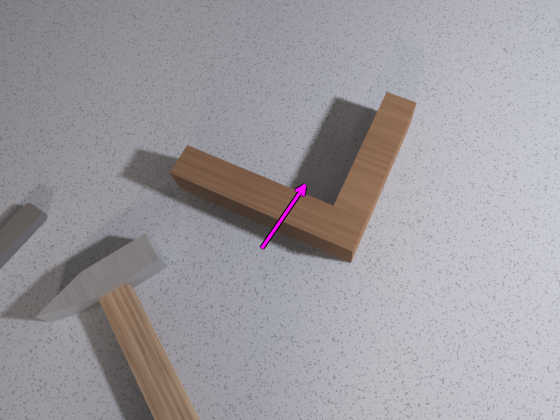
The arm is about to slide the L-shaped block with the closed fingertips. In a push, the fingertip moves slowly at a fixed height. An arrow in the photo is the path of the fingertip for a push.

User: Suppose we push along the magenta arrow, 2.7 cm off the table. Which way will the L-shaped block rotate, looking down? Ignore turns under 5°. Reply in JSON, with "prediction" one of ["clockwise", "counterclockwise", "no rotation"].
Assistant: {"prediction": "no rotation"}
